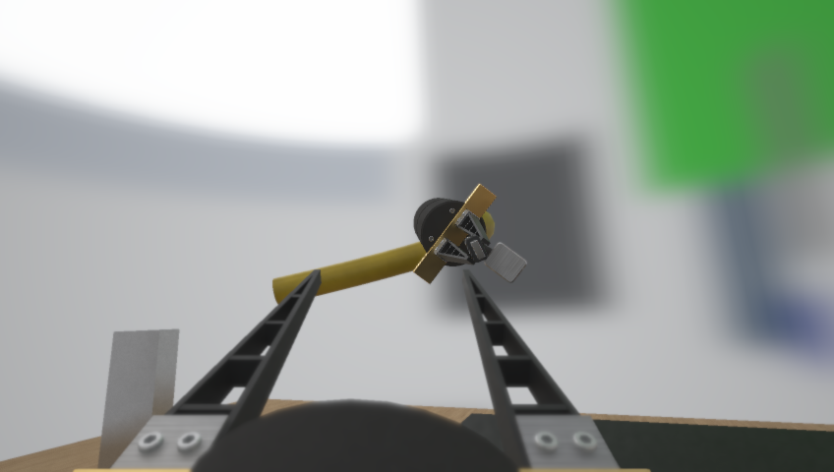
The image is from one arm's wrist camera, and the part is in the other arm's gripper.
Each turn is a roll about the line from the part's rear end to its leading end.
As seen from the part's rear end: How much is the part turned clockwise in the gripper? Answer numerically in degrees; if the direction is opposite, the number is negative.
-27.6
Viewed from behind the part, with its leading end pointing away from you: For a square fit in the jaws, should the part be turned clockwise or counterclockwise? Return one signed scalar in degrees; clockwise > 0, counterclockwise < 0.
27.6
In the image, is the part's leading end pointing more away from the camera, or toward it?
Toward
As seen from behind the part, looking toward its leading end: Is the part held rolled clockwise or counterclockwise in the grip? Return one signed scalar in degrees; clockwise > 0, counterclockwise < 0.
-27.6
